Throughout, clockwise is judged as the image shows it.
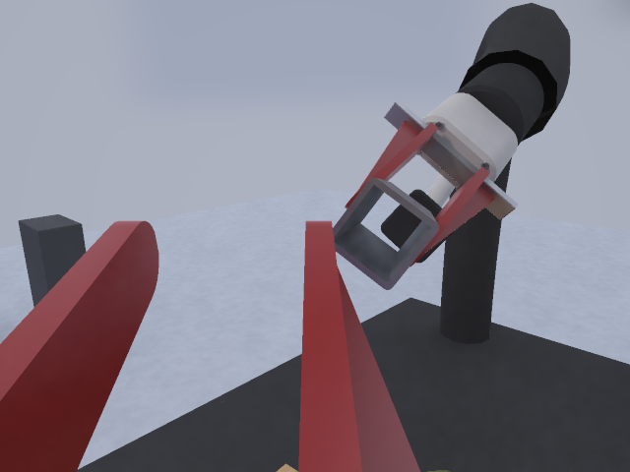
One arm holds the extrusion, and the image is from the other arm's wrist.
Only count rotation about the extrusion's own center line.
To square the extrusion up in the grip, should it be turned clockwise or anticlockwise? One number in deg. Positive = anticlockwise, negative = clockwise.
-5
